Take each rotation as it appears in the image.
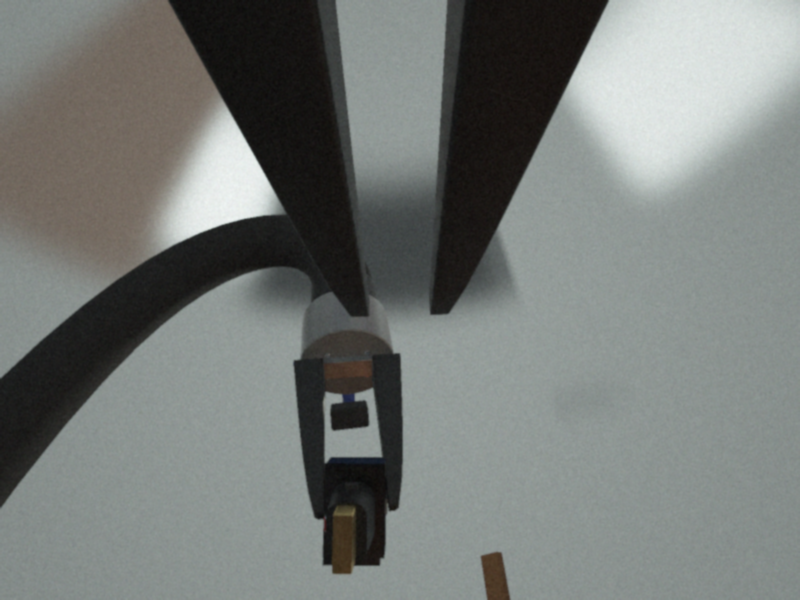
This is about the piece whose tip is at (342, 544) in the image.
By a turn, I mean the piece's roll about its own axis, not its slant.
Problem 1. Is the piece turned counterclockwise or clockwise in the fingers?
clockwise
